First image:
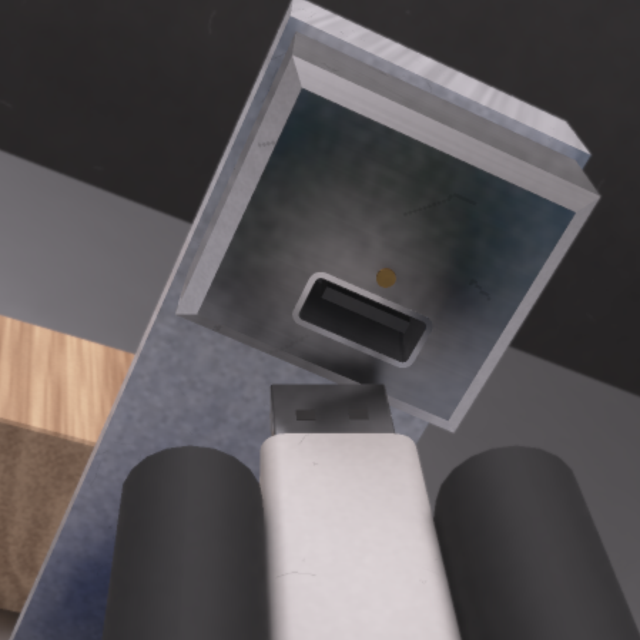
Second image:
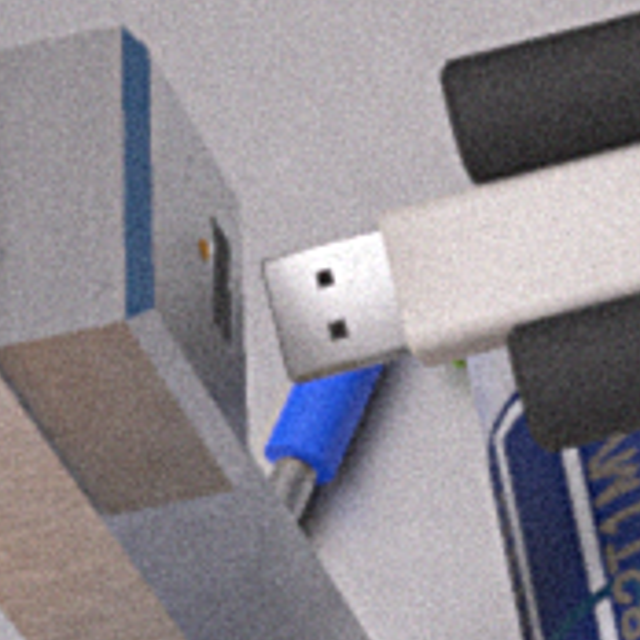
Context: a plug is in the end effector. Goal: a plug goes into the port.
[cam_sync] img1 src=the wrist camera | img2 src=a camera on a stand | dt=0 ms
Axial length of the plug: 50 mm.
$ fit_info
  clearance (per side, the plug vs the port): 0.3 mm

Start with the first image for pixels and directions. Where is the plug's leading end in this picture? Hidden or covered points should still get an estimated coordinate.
[326, 400]

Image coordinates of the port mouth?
[362, 320]

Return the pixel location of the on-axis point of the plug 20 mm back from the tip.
[343, 528]

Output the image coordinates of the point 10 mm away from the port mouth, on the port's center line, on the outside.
[365, 364]

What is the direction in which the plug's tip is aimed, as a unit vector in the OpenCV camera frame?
[0.00, -0.53, 0.85]

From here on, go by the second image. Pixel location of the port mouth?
[221, 281]

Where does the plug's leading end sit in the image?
[277, 323]

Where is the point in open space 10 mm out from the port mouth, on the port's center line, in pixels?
[324, 259]

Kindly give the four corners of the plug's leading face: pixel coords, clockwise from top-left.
[259, 260], [267, 270], [296, 386], [287, 378]

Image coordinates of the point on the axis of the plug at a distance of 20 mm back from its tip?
[480, 270]

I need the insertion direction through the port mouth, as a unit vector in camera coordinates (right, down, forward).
[-0.98, 0.20, 0.01]

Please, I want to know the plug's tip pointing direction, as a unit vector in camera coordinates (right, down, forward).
[-0.96, 0.26, -0.11]

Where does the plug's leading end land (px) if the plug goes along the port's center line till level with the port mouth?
[251, 329]

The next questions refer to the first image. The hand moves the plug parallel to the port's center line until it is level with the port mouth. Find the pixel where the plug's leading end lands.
[326, 388]

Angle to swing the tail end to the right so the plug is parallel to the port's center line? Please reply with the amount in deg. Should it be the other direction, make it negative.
-4

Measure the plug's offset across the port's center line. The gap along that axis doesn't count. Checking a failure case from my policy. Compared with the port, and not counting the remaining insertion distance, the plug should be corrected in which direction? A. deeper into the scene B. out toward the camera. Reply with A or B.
B

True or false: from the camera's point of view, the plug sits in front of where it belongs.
False

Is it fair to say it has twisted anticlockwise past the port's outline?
Yes

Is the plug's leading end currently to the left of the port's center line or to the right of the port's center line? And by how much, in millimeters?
left, 3.9 mm

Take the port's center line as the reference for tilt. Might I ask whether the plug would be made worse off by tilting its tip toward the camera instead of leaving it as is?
Yes

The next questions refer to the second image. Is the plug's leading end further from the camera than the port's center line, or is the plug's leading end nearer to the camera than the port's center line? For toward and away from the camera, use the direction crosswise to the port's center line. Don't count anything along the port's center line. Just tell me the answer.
further

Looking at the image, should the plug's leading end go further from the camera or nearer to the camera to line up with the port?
nearer
